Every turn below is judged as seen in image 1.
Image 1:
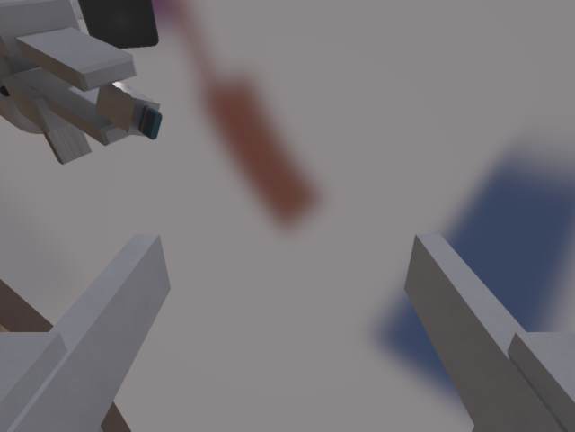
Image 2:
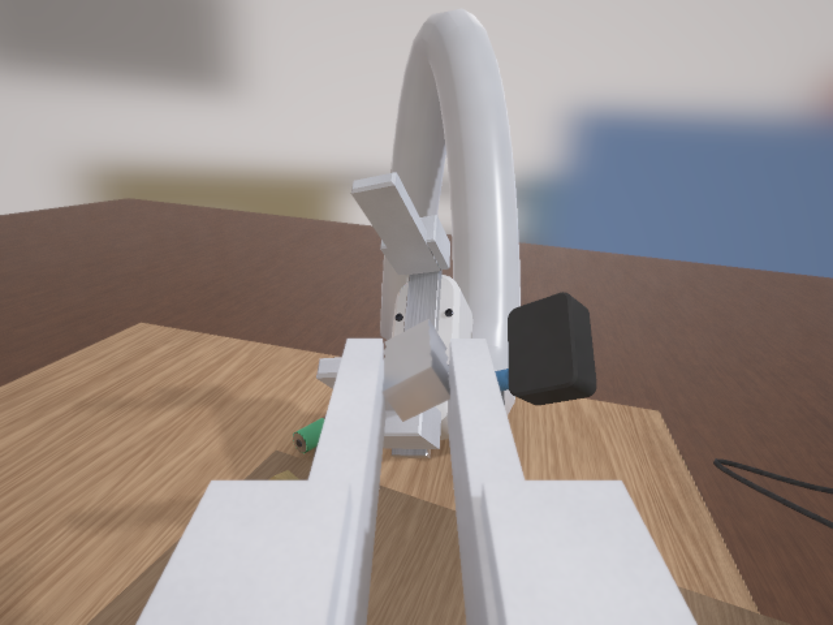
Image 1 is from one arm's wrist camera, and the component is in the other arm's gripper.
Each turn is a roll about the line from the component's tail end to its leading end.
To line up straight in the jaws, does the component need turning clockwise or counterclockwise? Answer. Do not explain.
Counterclockwise
